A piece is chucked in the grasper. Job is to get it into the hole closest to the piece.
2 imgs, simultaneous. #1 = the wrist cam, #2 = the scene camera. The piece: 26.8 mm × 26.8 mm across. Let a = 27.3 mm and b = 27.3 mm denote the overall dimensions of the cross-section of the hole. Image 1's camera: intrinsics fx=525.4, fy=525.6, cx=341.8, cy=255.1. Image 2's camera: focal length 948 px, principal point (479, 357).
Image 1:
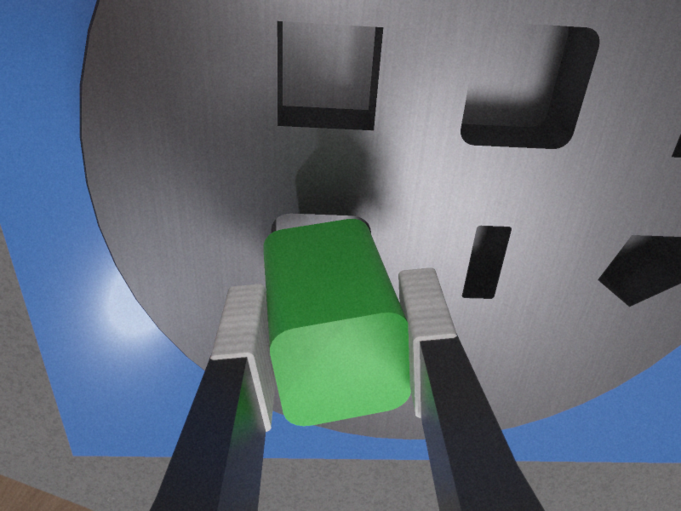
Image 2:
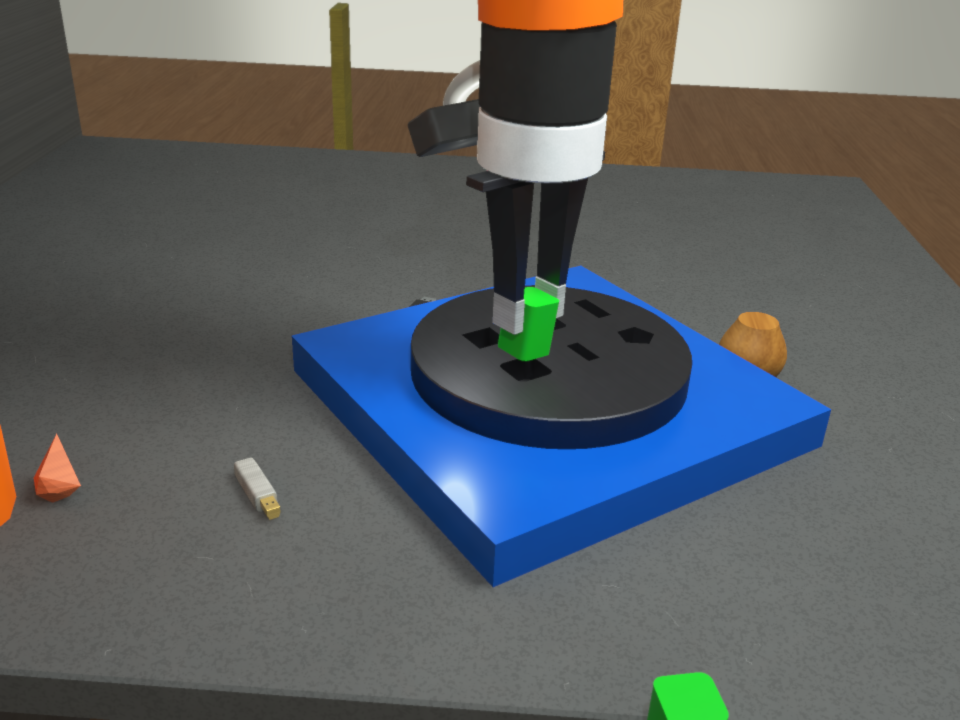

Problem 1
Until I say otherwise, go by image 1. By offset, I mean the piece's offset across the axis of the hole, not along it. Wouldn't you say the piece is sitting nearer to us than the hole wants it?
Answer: Yes
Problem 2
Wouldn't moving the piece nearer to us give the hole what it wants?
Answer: No
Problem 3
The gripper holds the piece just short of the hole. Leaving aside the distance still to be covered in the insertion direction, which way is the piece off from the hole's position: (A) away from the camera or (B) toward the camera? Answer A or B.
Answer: B
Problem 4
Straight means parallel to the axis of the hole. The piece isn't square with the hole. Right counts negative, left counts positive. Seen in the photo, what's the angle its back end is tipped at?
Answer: -7.3°
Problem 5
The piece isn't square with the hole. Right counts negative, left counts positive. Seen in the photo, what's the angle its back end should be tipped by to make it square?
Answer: 7.3°
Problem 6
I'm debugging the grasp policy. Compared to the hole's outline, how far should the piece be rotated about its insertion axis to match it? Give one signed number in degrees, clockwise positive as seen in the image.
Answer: 8.7°
